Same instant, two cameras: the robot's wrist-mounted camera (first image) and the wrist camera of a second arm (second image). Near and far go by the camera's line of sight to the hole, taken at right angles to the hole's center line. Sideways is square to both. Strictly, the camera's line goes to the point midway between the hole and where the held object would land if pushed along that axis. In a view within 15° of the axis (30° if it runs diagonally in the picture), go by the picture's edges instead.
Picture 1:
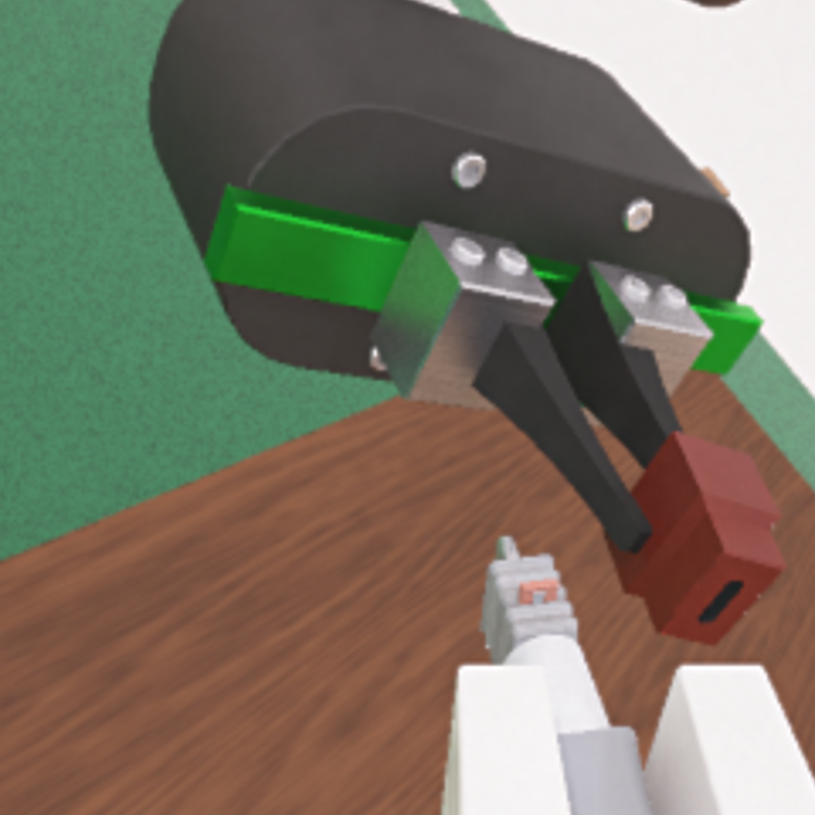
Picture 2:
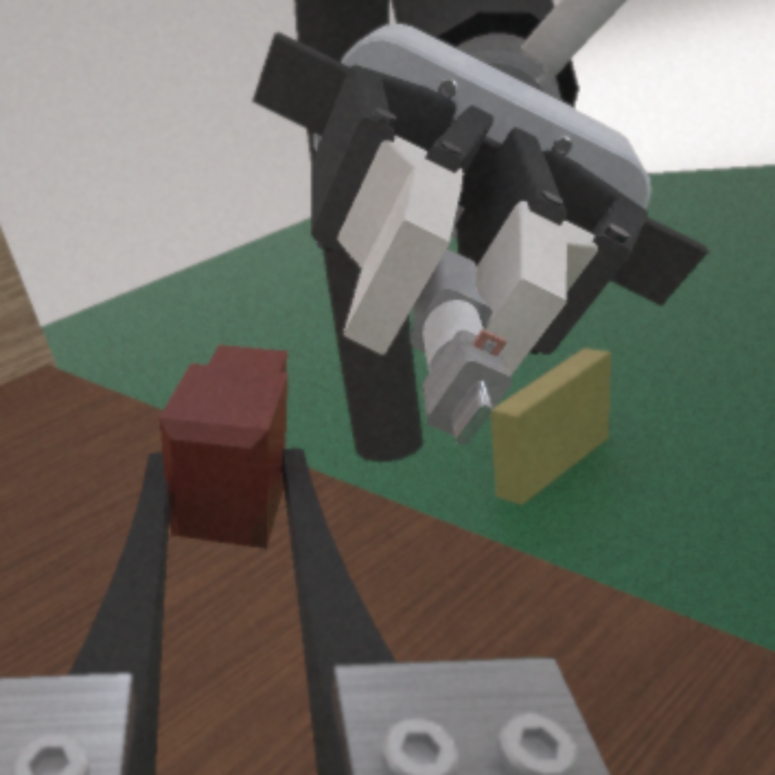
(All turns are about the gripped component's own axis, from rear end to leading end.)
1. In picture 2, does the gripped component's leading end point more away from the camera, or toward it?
Toward
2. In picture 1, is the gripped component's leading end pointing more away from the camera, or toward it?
Away
